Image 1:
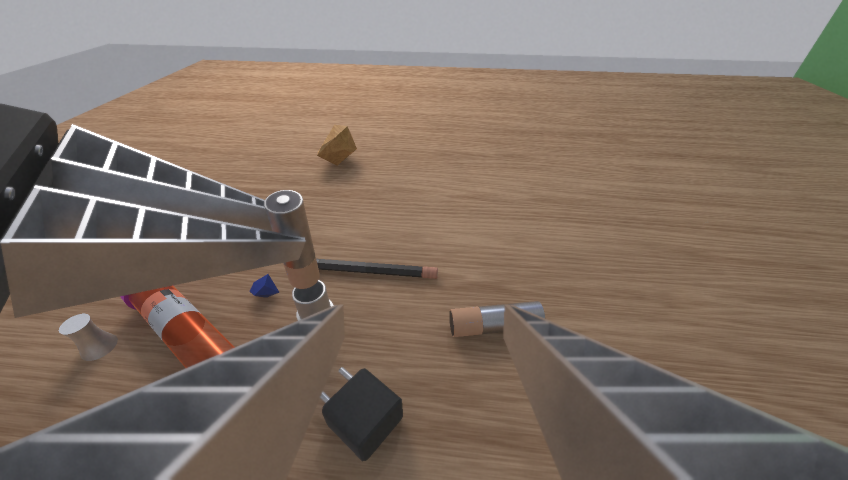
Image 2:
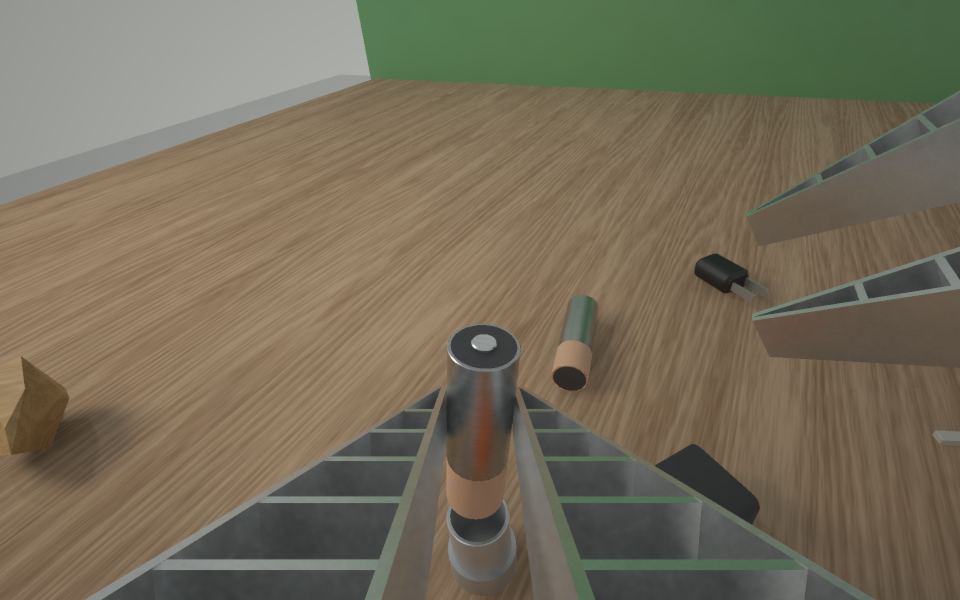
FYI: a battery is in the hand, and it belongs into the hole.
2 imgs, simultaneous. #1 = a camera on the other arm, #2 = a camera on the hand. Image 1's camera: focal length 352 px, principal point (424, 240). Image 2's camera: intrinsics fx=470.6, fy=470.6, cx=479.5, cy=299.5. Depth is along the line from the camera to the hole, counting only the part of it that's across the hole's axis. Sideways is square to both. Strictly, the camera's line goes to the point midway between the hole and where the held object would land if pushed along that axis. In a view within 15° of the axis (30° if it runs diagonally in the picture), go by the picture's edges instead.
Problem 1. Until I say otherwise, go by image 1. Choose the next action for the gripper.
Swing the battery's top 6.4° farther from the camera, pivoting on its tip. Then push it straight in.
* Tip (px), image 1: (304, 277)
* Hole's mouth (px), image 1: (308, 290)
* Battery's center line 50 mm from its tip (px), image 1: (290, 226)
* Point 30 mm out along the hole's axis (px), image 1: (299, 261)
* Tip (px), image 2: (475, 492)
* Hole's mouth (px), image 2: (477, 514)
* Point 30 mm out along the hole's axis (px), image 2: (471, 467)
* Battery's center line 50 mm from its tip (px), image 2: (481, 395)
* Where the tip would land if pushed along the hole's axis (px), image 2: (477, 514)
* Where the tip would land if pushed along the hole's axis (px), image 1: (308, 290)

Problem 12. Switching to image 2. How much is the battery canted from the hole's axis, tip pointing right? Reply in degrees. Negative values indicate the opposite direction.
-6.5
